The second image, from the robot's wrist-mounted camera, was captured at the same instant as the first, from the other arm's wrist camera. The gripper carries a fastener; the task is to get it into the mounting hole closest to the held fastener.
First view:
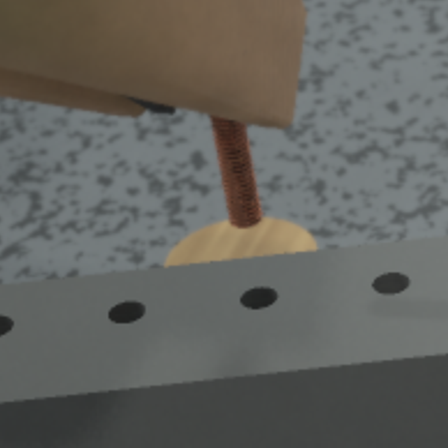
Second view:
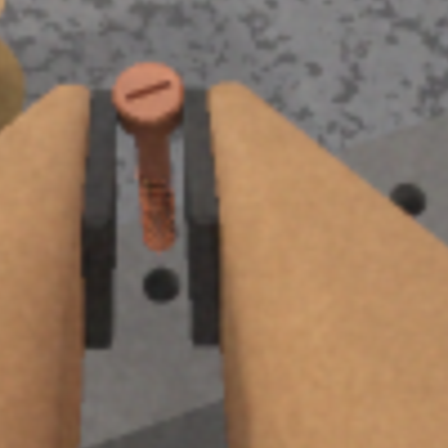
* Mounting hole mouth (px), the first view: [259, 297]
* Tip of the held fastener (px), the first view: [246, 220]
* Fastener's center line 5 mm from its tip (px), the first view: [237, 171]
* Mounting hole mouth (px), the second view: [161, 285]
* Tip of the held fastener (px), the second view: [159, 237]
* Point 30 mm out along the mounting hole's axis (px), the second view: [154, 106]
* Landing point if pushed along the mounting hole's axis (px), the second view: [161, 282]
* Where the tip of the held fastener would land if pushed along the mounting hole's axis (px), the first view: [259, 296]
